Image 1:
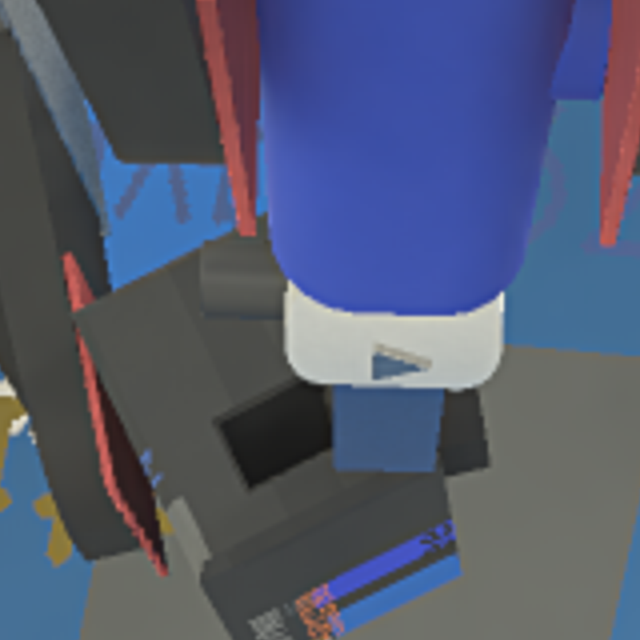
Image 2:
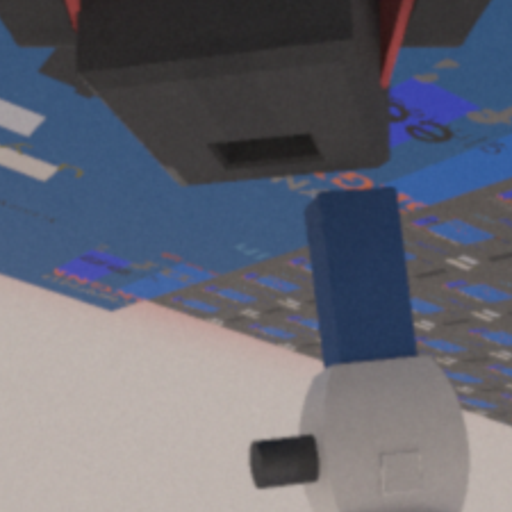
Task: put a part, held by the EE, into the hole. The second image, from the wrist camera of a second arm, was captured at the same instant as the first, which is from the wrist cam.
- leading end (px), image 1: (384, 441)
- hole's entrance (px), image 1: (281, 429)
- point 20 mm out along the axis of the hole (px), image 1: (231, 293)
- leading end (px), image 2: (349, 197)
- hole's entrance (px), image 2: (266, 152)
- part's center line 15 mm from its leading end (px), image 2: (371, 372)
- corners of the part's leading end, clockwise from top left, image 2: (318, 190), (396, 185), (378, 203), (303, 208)
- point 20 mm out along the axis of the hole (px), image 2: (268, 397)
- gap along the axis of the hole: 2.5 mm
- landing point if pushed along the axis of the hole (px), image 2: (349, 167)
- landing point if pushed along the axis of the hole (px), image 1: (388, 455)
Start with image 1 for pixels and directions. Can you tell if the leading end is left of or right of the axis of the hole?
right
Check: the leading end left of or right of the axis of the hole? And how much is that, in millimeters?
right, 6.7 mm
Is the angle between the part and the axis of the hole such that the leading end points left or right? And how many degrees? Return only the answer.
left, 7.1°
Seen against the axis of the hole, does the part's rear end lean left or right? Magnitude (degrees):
right, 7.1°
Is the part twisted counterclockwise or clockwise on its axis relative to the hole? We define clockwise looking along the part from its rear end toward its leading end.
clockwise
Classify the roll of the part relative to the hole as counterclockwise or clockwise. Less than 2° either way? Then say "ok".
clockwise
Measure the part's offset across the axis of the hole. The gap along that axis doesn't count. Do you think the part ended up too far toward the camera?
Yes
